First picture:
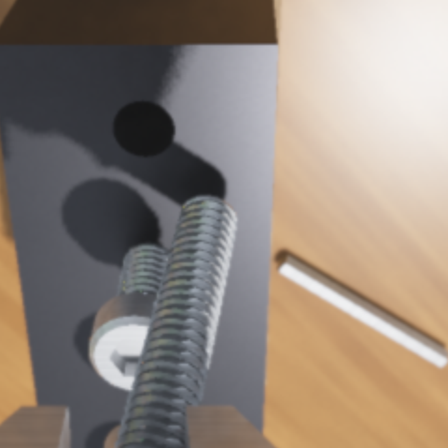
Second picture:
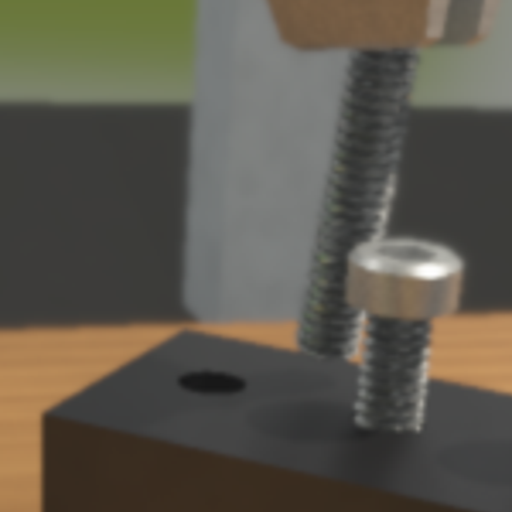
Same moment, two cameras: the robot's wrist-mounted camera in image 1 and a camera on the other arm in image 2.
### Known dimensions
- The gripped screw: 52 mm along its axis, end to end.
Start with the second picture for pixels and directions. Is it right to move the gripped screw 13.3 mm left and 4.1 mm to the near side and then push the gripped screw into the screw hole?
Not yet. Tilt the gripped screw's tail end 5° left and 10° to the far side, pivoting on its tip. Then make that move, and guide it straight in.
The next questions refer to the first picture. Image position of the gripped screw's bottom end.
[209, 216]
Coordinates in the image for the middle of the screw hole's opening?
[143, 129]
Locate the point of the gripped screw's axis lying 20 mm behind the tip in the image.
[182, 329]
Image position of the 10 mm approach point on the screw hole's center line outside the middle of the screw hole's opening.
[136, 167]
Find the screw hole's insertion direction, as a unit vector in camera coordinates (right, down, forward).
[0.08, -0.51, 0.86]
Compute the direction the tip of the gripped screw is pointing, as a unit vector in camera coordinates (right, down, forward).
[0.21, -0.63, 0.75]
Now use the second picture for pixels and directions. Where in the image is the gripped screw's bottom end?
[325, 347]
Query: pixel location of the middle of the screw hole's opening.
[212, 382]
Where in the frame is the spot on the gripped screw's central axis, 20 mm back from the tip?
[356, 193]
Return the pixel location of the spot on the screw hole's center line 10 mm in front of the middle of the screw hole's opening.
[216, 301]
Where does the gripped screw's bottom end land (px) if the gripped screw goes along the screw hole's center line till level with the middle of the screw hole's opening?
[323, 379]
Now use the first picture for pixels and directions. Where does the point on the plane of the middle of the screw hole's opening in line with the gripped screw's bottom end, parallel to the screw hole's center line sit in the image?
[210, 200]
